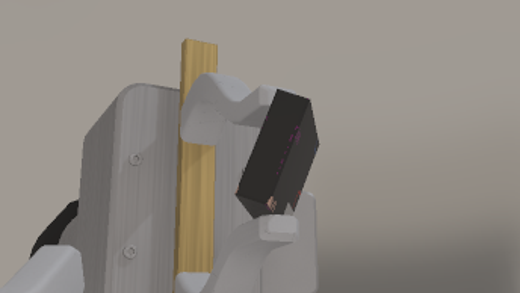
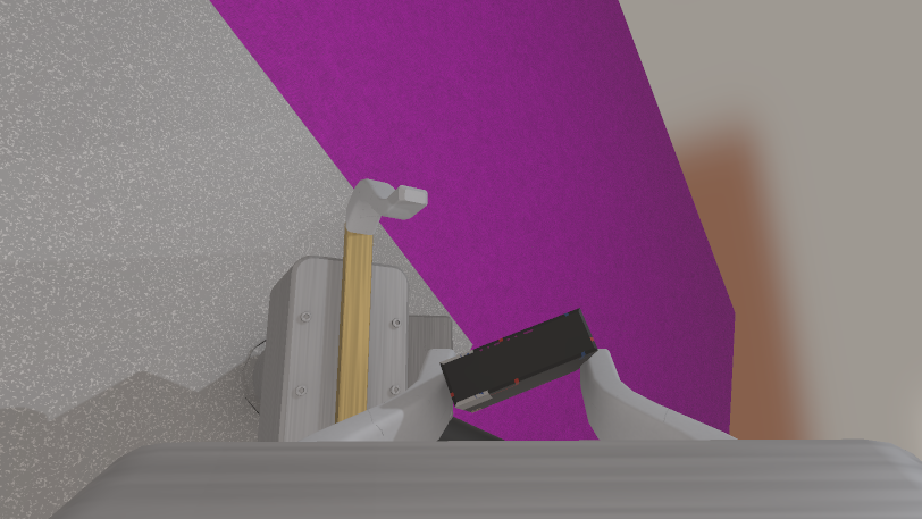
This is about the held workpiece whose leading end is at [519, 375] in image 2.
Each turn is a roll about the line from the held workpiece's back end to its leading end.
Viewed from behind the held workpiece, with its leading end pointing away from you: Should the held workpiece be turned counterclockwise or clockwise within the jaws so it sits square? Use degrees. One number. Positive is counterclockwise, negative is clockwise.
-21
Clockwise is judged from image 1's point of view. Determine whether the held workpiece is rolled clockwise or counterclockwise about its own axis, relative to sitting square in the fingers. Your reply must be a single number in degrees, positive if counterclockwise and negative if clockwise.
-21
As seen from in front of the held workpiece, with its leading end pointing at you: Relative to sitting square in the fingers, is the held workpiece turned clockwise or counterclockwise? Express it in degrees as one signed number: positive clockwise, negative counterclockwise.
21
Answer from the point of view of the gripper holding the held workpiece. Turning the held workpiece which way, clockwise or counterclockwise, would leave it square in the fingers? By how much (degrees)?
clockwise, 21°
